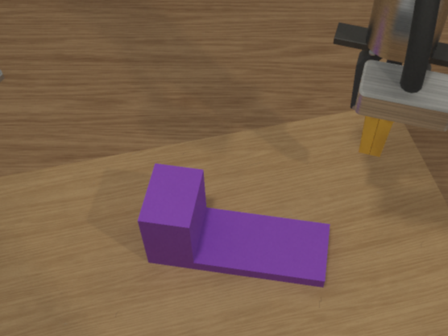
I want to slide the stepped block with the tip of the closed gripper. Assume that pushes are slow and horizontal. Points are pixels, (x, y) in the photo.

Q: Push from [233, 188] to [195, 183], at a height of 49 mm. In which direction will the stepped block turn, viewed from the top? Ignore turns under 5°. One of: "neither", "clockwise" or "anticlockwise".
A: anticlockwise
